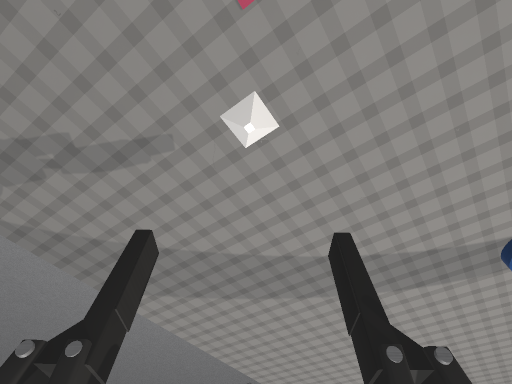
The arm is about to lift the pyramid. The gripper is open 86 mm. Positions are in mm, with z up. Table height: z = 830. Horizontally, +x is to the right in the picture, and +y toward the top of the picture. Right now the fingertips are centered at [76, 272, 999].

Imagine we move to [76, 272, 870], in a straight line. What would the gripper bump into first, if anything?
Nothing
